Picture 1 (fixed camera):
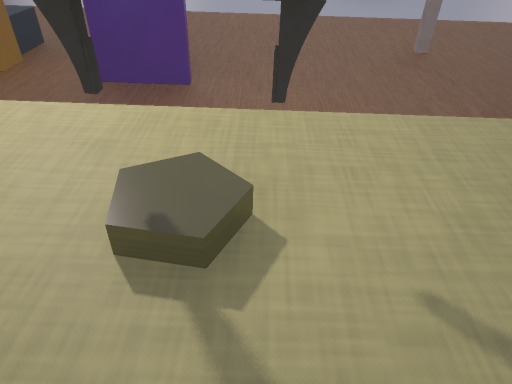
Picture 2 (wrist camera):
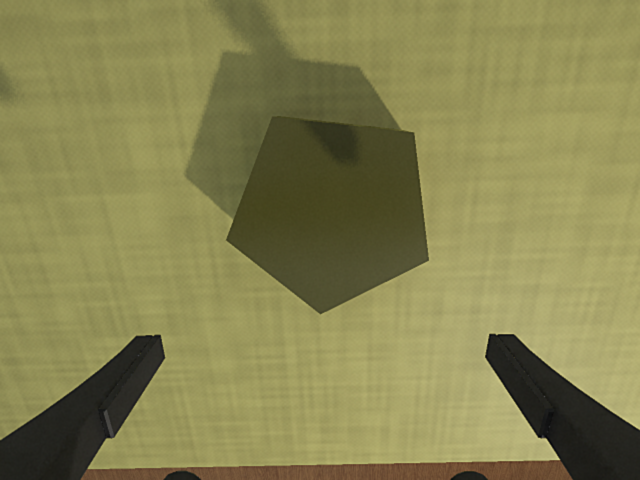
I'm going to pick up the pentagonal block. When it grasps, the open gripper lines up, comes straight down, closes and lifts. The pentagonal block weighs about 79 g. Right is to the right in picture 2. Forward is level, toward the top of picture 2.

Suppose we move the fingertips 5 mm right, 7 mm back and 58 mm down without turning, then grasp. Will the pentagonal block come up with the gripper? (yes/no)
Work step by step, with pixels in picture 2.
Open fingertips: (233, 278) and (438, 277)
Their height above the table: 8 mm
Way in: clear.
The fingers overlap it by 13 mm from their tips.
They meet a corner or a slope.
That's too steep for friction to hold.
Answer: no
